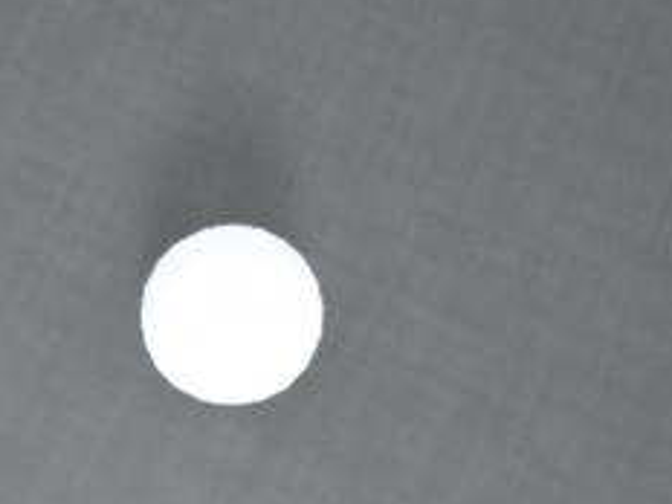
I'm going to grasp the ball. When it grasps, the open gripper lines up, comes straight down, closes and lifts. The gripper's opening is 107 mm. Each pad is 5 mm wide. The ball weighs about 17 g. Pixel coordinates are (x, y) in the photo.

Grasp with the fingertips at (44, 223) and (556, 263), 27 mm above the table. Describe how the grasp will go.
A finger catches its edge, and pushes it aside.
